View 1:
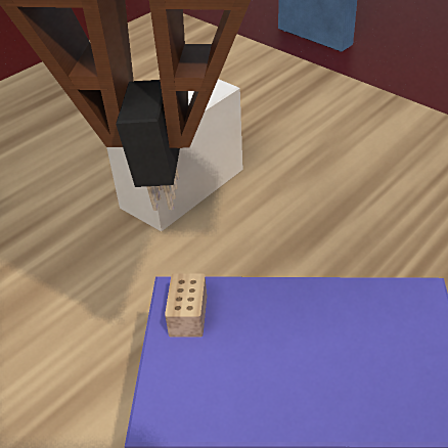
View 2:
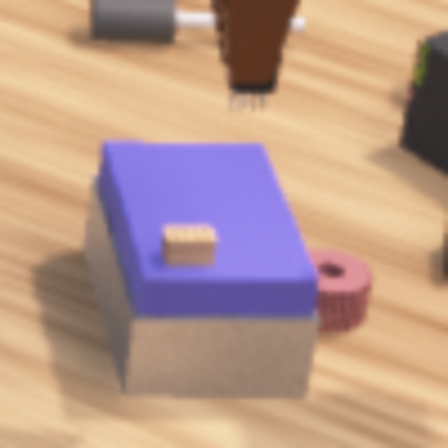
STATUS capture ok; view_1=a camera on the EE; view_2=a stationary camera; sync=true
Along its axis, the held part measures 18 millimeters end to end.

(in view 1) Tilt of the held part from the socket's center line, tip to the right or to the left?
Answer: right

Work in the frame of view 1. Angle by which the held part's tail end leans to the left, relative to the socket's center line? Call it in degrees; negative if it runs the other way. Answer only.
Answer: 5

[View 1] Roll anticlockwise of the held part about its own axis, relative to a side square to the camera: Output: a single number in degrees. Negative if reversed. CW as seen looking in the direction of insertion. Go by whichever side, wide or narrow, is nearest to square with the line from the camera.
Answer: -16

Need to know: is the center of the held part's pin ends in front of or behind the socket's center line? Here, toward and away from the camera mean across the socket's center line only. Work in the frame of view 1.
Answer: in front

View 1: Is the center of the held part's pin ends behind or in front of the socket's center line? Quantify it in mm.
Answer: 9.7 mm in front

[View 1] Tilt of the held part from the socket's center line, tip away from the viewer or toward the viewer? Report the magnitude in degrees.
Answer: 1° away

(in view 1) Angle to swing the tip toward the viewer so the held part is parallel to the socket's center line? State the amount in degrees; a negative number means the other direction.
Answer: 1

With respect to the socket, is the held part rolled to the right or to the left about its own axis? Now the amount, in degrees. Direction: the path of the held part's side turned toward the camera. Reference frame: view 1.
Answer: 0°

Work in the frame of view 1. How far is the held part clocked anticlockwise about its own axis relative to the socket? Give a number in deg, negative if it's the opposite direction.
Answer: 0
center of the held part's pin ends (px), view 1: [166, 193]
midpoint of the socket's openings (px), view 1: [185, 294]
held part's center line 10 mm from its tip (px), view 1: [153, 144]
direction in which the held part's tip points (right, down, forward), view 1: [0.07, 0.69, 0.72]
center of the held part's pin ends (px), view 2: [246, 107]
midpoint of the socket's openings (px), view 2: [190, 234]
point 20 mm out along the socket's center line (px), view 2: [200, 165]
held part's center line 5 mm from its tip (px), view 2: [249, 90]
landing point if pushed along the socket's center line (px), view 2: [227, 233]
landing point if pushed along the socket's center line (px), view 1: [185, 328]
